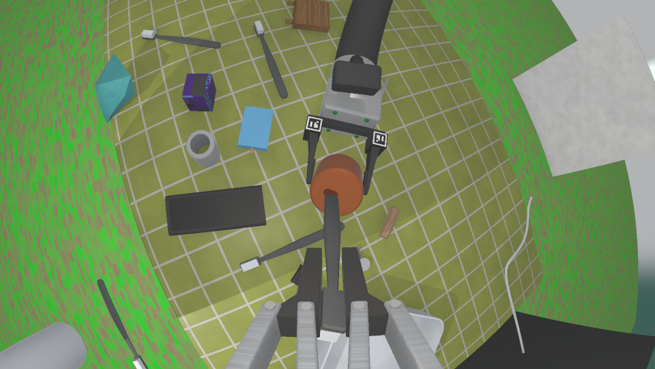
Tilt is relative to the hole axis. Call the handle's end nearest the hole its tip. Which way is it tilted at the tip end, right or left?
left
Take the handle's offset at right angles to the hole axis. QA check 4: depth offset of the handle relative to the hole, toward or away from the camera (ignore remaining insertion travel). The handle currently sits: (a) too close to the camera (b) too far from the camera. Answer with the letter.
a
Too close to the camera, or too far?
Too close.
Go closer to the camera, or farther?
Farther.
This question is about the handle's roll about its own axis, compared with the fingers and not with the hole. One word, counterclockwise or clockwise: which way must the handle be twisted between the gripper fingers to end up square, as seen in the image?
counterclockwise
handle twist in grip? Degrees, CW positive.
+18°
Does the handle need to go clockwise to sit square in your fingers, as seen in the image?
No
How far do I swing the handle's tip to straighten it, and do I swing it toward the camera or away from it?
5°, toward the camera
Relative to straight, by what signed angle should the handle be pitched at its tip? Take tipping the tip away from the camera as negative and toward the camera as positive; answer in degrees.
+5°
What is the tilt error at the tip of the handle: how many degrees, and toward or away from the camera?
5° away from the camera
